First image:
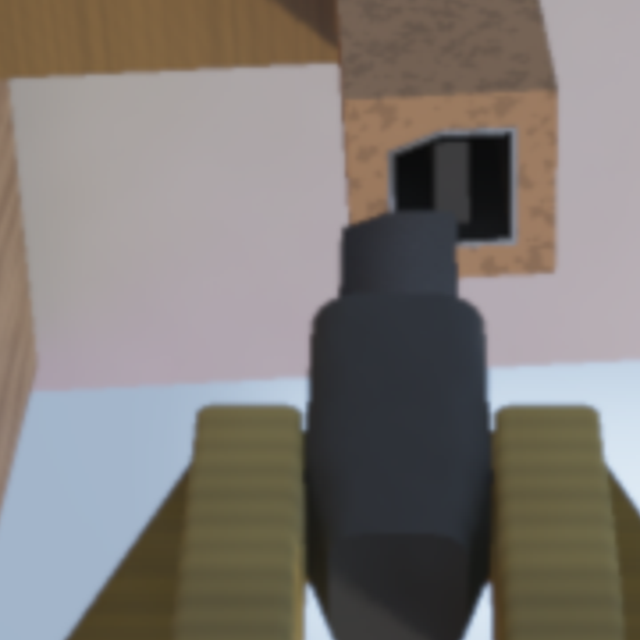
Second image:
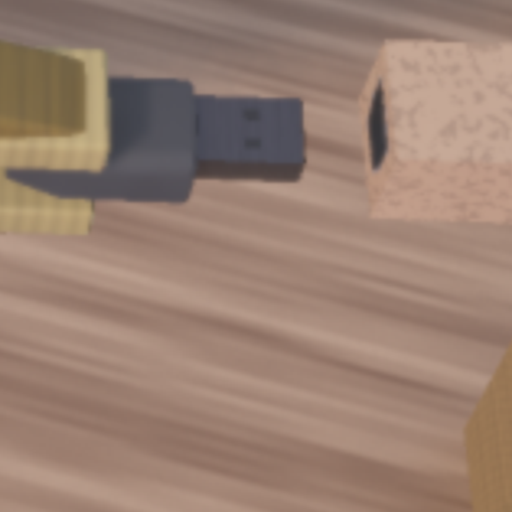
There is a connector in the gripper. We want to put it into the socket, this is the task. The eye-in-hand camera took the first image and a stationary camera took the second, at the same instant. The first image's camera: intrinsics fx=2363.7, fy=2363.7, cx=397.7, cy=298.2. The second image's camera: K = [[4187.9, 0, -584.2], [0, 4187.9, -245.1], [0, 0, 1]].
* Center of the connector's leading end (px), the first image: (398, 262)
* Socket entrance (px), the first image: (452, 189)
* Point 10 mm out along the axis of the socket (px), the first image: (464, 275)
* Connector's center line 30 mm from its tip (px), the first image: (398, 569)
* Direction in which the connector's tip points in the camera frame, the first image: [0.00, -0.56, 0.83]
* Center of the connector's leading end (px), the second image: (299, 145)
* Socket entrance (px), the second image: (377, 129)
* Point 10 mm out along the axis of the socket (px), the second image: (286, 125)
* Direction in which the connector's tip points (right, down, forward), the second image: [1.00, 0.03, -0.07]
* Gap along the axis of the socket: 7.8 mm
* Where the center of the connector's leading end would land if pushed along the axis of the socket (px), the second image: (370, 148)
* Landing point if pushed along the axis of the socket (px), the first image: (392, 195)
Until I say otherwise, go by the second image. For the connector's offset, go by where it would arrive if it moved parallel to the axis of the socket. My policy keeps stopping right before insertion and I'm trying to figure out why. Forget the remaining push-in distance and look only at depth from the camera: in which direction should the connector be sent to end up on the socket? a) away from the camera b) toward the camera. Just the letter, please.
b
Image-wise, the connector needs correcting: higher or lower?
Higher
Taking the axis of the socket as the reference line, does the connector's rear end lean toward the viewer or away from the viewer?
Away
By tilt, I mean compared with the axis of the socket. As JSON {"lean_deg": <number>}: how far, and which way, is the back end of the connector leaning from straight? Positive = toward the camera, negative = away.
{"lean_deg": -3}
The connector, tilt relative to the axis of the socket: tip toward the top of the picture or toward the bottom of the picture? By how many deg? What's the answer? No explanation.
0 degrees
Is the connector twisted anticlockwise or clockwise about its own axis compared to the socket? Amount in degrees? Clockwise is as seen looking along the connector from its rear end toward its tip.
Clockwise, 1 degree
